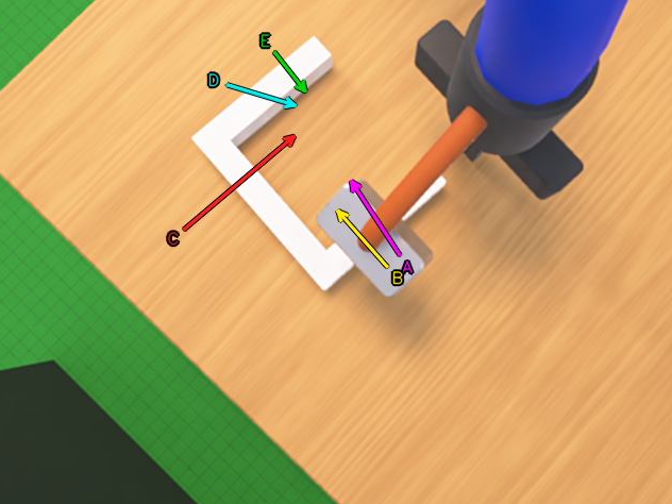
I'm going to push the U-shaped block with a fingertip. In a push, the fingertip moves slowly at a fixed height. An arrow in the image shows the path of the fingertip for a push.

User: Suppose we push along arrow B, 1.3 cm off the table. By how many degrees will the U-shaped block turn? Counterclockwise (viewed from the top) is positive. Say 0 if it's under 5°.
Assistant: 0
